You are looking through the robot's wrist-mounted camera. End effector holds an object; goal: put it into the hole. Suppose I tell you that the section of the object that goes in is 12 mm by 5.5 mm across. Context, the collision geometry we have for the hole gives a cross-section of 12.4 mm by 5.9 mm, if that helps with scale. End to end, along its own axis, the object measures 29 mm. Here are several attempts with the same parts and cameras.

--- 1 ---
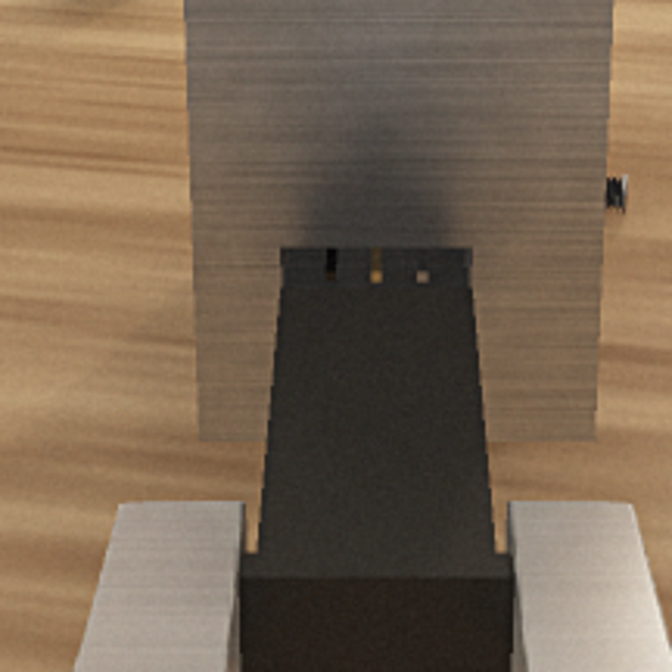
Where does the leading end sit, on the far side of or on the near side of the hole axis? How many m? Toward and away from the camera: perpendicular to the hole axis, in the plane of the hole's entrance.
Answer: 0.000 m

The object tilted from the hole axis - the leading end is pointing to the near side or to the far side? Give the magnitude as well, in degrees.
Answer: 0°

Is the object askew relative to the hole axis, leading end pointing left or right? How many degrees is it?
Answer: 0°

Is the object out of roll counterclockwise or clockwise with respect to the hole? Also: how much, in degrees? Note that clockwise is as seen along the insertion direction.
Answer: 0°

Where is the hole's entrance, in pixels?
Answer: (376, 287)

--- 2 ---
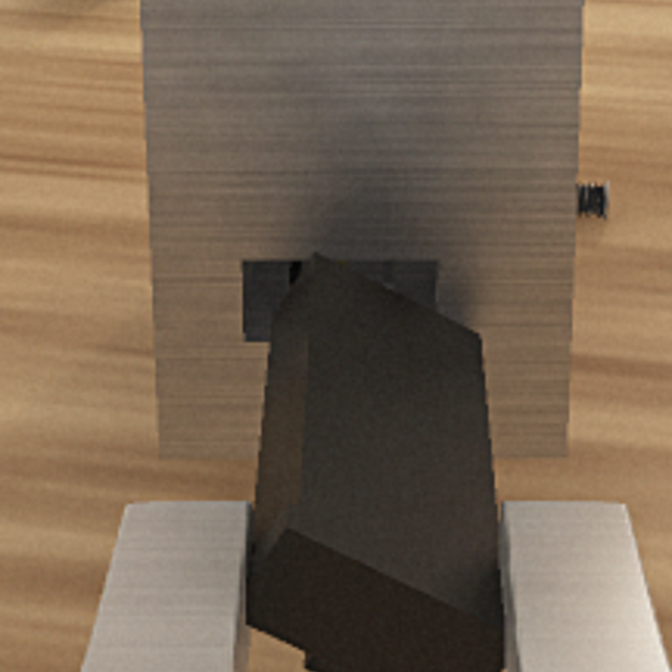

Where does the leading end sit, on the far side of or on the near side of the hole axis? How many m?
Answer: far side, 0.001 m

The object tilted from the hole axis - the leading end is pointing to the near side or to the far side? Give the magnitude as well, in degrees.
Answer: 0°

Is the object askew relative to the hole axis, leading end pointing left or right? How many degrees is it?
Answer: 0°

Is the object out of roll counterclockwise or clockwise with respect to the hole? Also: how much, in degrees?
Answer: clockwise, 30°

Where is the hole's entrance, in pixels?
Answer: (340, 301)

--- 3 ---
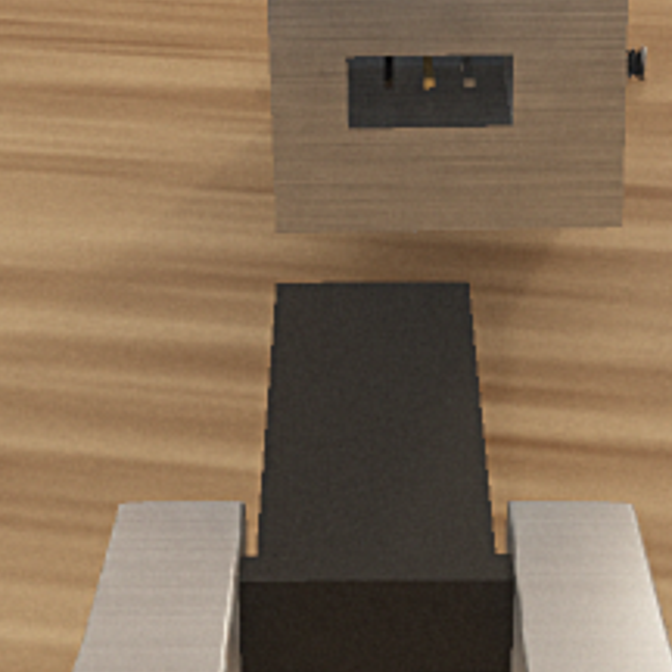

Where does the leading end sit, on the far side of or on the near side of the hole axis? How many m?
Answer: far side, 0.003 m

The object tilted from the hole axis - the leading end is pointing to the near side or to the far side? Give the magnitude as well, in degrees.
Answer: near side, 1°

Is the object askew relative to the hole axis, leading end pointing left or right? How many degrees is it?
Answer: 0°

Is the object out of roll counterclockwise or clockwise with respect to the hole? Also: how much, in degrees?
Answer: clockwise, 1°

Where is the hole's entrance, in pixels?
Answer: (429, 91)

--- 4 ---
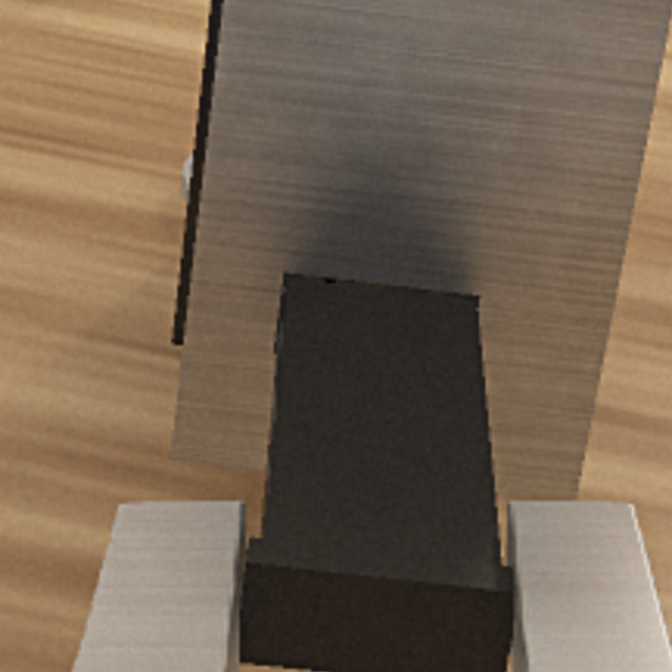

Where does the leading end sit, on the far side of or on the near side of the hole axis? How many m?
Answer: 0.000 m

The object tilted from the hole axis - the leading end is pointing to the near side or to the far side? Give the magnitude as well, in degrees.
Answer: 0°

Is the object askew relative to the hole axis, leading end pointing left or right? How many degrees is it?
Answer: 0°

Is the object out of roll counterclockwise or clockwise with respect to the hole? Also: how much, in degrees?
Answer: 0°

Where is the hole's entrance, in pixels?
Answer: (376, 325)

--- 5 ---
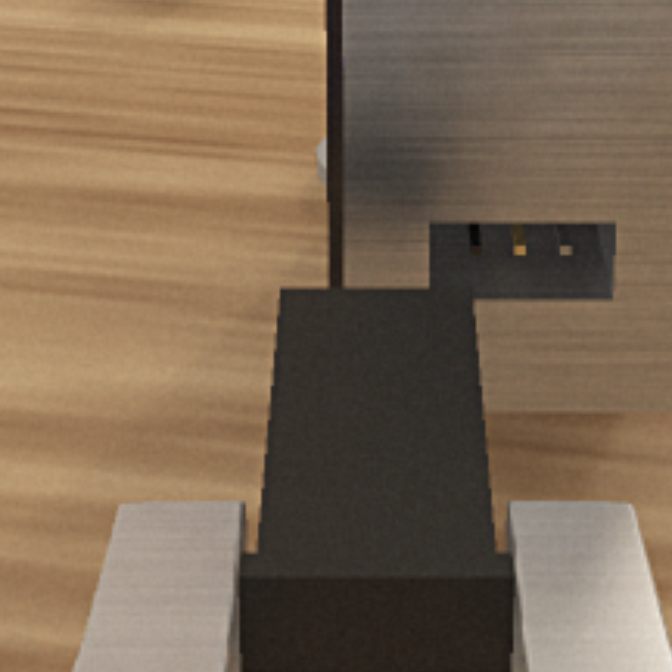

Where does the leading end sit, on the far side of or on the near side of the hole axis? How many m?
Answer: near side, 0.001 m

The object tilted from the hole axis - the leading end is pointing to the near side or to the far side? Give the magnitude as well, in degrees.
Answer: 0°

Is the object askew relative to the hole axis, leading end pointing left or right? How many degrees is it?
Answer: 0°

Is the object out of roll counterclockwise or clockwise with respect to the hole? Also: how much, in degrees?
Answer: 0°

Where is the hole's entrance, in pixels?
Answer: (522, 261)

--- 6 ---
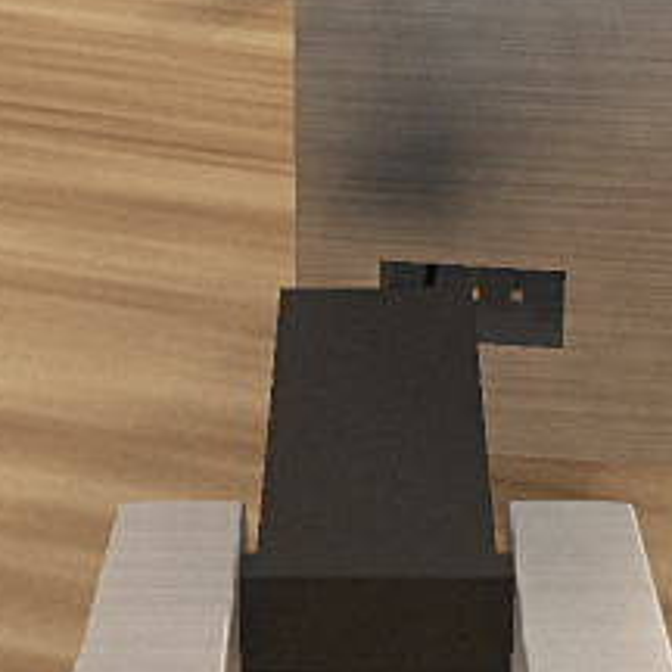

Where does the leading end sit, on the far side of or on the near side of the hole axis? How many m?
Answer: near side, 0.002 m

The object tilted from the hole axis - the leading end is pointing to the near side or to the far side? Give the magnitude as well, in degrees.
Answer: far side, 1°

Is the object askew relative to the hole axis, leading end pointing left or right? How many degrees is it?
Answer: left, 6°

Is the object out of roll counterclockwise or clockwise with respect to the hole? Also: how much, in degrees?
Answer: 0°

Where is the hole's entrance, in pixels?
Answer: (471, 304)

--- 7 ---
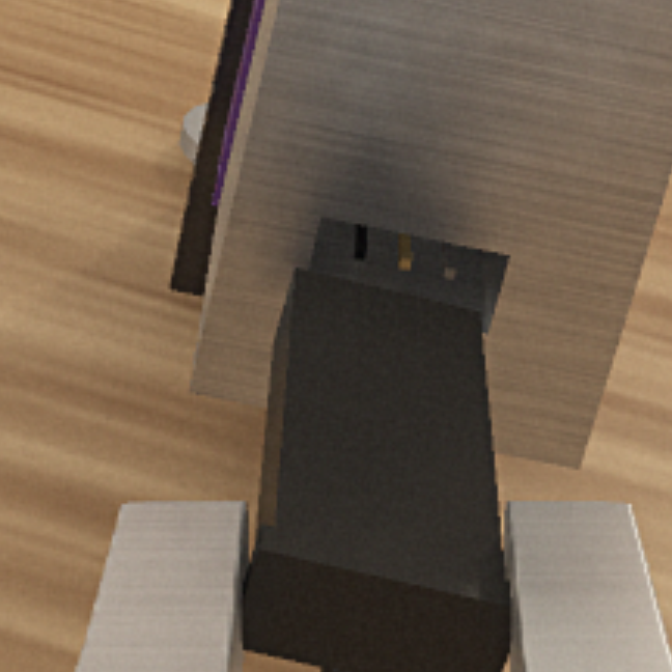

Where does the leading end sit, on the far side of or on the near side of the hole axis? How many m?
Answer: far side, 0.002 m

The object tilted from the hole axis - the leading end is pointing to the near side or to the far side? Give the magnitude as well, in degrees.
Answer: 0°

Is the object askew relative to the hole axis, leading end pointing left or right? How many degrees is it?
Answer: 0°

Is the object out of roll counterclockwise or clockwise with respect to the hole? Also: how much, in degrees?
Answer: clockwise, 2°

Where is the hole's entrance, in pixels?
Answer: (405, 275)

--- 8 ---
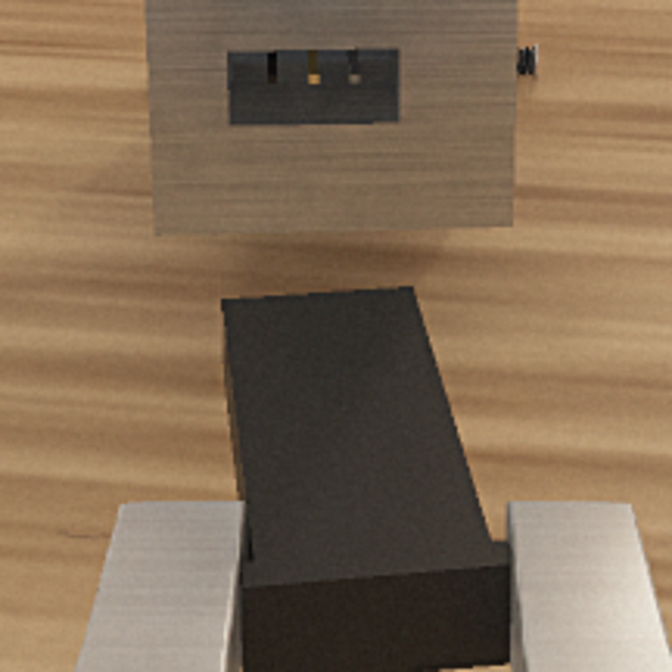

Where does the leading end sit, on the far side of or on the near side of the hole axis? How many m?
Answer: far side, 0.007 m

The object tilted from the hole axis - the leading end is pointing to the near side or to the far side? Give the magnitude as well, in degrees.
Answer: 0°

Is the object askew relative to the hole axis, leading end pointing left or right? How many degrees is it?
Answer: left, 5°

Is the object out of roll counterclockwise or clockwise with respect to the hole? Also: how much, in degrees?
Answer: 0°

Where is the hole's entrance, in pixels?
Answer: (314, 87)
